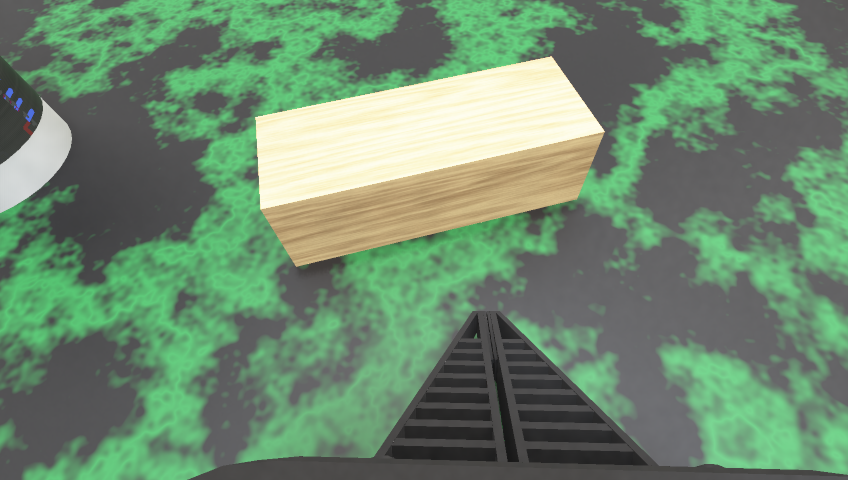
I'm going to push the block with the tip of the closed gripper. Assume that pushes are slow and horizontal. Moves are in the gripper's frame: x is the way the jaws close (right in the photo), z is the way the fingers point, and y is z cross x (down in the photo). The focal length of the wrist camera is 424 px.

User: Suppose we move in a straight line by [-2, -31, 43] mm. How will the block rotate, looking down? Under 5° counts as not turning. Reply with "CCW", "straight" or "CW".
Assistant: CCW
